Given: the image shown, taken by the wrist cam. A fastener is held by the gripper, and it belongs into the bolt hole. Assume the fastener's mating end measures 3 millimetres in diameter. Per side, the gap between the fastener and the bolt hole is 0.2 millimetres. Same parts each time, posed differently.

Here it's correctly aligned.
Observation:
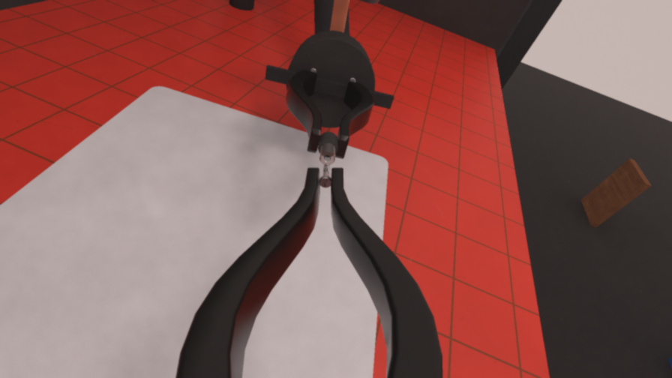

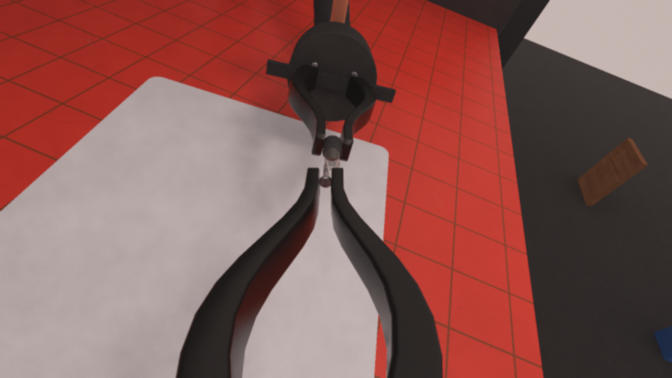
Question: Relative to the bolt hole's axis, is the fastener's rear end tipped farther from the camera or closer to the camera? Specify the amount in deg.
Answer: Closer, 4°
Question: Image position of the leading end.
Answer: (326, 166)

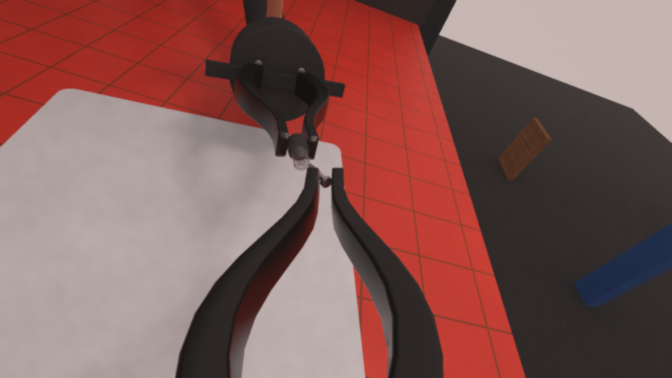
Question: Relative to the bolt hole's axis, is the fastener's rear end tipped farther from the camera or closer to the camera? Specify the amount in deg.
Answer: Farther, 9°
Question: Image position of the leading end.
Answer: (310, 165)

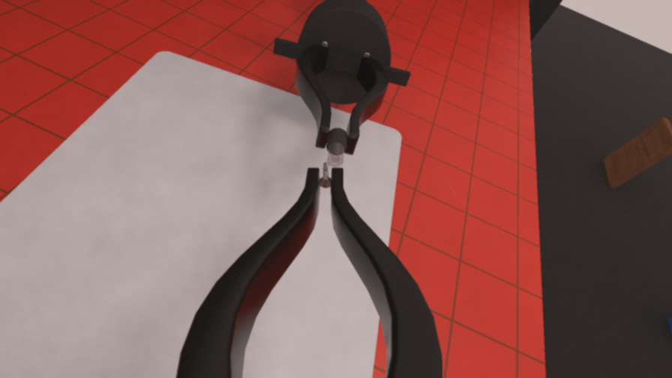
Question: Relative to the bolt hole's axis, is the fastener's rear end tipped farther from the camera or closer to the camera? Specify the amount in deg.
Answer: Closer, 4°
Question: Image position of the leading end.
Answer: (326, 164)

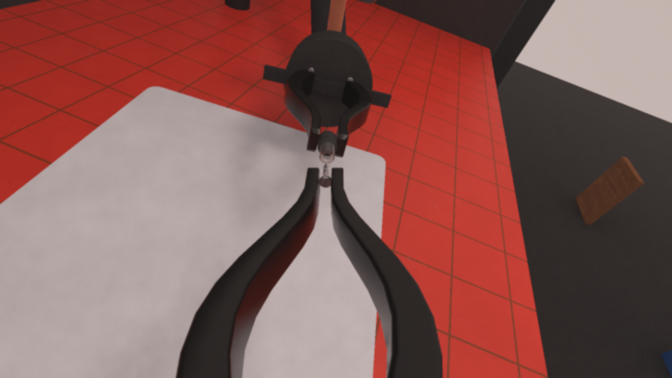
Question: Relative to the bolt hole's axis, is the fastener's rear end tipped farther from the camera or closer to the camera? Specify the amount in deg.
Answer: 0°
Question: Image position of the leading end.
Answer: (326, 166)

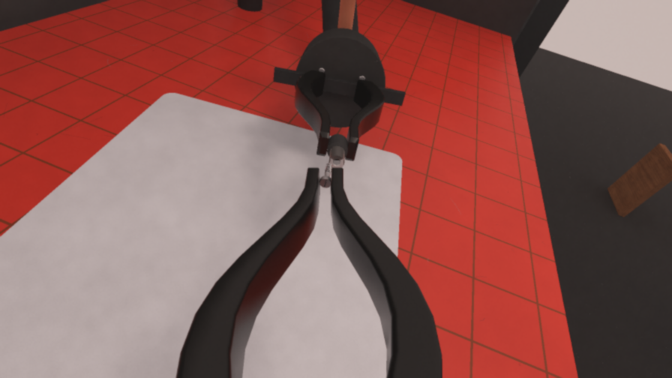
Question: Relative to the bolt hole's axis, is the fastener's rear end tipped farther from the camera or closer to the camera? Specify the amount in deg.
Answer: Farther, 2°
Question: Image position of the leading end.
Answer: (329, 165)

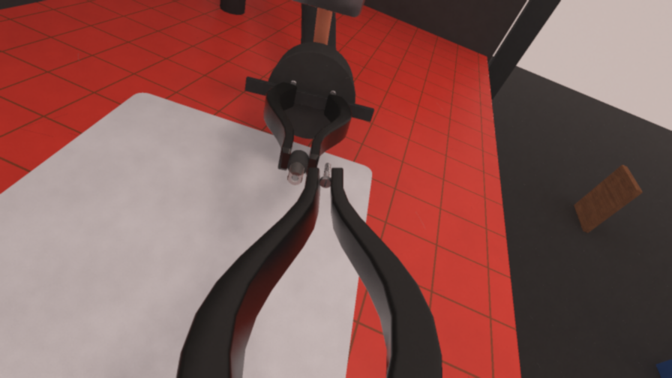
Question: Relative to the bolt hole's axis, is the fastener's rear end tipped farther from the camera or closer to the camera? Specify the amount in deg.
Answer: Farther, 4°
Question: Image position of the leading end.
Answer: (328, 164)

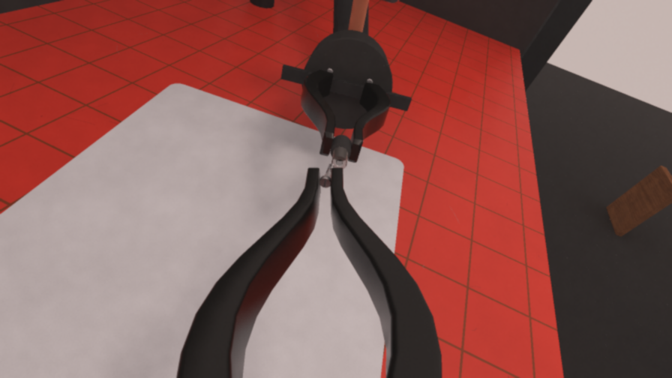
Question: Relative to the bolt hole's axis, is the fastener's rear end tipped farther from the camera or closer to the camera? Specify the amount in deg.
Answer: Farther, 1°
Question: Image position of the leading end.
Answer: (331, 166)
